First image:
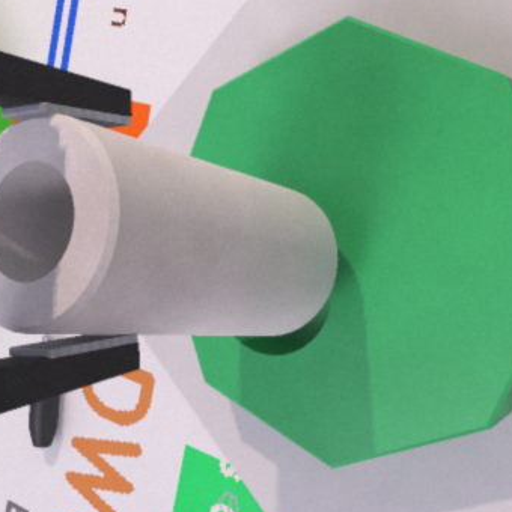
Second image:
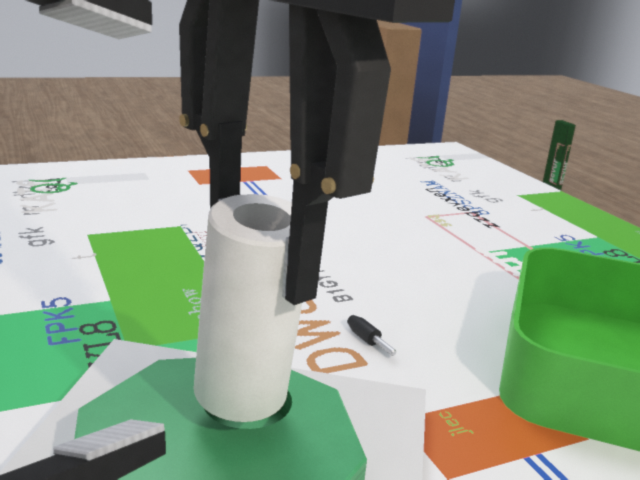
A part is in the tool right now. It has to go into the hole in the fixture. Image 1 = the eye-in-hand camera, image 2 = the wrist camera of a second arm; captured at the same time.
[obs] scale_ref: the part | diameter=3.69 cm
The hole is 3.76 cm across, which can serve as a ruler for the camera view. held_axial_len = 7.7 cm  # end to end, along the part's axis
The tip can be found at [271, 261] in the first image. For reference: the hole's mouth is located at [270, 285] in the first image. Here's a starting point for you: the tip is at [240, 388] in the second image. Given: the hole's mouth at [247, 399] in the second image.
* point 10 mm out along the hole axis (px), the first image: [250, 288]
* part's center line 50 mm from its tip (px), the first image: [138, 239]
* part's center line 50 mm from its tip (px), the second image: [254, 282]
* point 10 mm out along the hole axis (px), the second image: [248, 379]
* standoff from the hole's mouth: 13.3 mm
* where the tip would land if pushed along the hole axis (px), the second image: [239, 415]
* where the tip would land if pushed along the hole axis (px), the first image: [297, 259]
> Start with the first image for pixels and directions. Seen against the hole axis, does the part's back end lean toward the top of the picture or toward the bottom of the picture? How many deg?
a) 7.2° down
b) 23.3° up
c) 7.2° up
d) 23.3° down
c
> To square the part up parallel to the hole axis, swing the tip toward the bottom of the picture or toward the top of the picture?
up
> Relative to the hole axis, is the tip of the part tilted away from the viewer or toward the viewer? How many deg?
away, 1.0°
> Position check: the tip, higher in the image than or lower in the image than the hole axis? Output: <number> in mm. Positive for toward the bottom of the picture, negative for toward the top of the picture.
-6.3
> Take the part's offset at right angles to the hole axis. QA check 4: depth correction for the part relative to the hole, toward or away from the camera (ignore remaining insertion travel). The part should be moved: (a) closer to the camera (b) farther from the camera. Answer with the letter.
b
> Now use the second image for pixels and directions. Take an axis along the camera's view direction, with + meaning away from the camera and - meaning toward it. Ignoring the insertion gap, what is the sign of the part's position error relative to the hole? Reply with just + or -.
-
